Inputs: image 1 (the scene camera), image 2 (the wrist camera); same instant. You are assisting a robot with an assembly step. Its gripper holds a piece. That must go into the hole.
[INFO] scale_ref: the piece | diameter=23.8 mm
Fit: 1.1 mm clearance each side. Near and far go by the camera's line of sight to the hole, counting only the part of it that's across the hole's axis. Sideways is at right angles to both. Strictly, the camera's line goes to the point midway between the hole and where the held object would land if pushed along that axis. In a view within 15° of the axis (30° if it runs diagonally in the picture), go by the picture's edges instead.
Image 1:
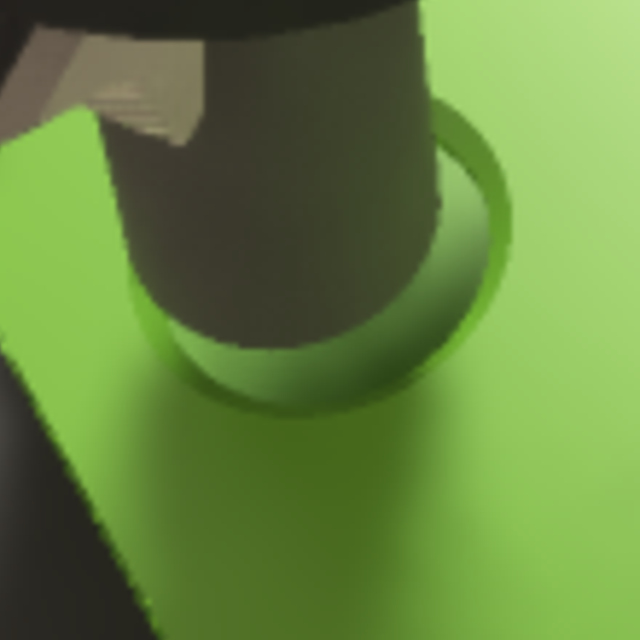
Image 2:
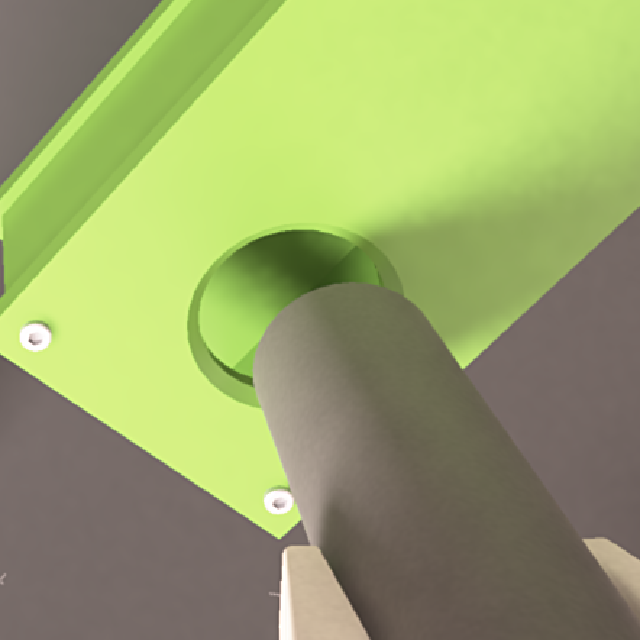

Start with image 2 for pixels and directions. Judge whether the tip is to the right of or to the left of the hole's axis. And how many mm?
Right, 3 mm
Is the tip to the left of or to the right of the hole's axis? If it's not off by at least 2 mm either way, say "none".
Right
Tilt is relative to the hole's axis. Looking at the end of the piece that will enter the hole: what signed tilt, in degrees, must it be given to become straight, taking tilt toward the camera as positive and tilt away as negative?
5.5°
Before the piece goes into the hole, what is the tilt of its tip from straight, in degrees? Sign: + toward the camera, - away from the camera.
-5.5°
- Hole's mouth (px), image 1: (321, 242)
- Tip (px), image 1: (283, 207)
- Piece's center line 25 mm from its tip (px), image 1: (256, 51)
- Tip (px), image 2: (346, 367)
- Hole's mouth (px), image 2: (295, 320)
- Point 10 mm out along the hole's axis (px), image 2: (314, 361)
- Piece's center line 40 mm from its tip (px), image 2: (450, 568)
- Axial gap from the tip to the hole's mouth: 13 mm
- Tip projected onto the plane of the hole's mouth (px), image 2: (320, 315)
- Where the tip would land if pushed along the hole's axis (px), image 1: (311, 282)
